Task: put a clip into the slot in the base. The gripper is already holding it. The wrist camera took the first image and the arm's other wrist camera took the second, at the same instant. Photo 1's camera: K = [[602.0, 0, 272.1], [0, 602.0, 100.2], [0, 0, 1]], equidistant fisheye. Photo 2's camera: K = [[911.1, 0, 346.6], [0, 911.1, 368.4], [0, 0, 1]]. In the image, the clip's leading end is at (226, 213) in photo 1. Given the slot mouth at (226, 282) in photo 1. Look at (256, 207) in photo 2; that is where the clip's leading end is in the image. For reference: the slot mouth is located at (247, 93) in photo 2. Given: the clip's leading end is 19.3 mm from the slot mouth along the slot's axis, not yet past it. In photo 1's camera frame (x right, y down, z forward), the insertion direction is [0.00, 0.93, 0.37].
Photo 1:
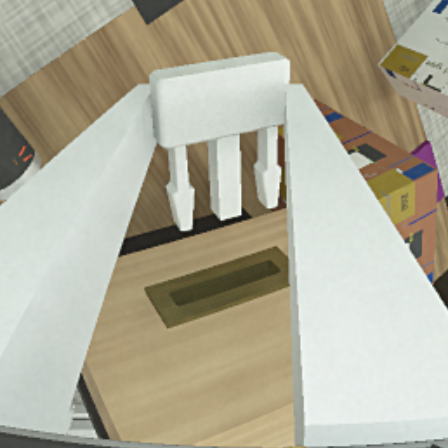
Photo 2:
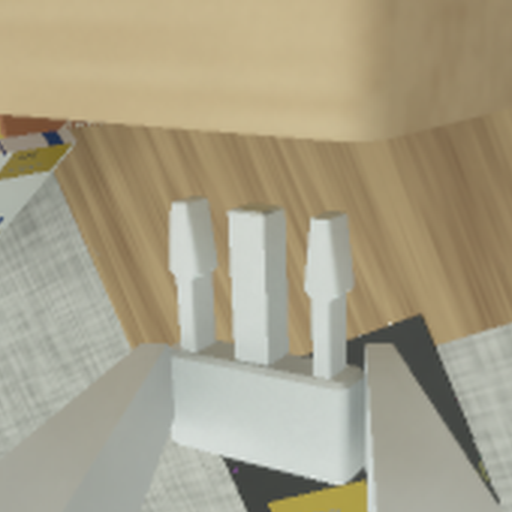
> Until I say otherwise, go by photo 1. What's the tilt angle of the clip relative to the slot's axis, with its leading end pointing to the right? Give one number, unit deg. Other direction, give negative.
0

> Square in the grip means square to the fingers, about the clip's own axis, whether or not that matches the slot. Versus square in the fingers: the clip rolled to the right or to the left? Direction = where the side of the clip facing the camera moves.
right

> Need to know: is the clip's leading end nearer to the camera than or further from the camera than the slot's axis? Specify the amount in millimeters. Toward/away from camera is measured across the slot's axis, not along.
9.3 mm further

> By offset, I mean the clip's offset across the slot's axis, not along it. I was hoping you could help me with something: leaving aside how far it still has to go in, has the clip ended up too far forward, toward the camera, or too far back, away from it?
back
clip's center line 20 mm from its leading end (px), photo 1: (224, 154)
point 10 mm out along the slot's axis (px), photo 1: (224, 256)
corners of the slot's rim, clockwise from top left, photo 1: (167, 292), (270, 259), (282, 271), (177, 307)
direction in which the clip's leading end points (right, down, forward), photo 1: [0.00, 0.93, 0.37]
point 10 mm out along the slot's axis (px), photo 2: (250, 160)
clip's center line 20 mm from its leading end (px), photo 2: (260, 319)
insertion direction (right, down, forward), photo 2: [0.00, -0.93, -0.37]
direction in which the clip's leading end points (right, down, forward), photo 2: [0.00, -0.93, -0.37]
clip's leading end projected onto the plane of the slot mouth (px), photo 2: (252, 88)
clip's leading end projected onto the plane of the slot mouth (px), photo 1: (228, 264)

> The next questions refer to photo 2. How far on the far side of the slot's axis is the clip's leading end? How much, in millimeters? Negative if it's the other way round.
9.4
